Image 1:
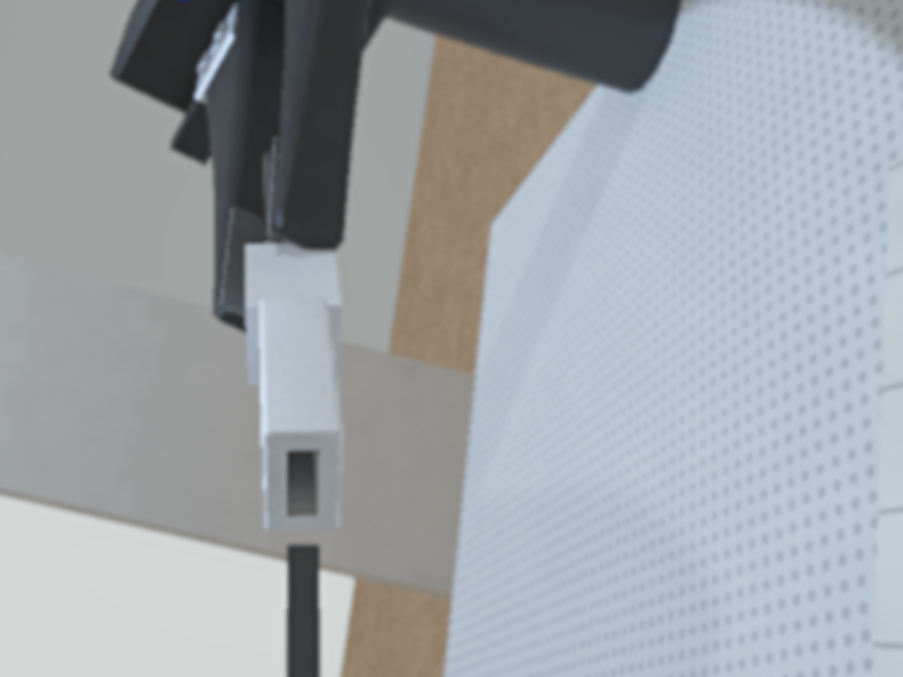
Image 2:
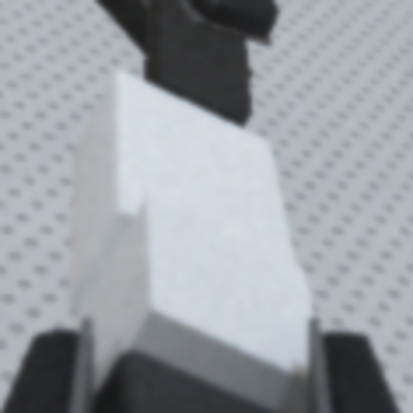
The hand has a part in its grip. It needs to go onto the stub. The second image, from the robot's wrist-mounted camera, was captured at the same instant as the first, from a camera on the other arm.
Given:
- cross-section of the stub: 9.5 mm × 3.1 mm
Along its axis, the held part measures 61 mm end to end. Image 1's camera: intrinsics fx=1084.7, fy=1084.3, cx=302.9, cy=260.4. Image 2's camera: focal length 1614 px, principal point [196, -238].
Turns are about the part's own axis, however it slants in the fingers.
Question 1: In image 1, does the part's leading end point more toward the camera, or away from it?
toward
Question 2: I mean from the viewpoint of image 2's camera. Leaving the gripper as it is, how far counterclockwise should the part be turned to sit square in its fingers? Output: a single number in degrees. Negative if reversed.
28
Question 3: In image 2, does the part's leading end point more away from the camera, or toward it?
away
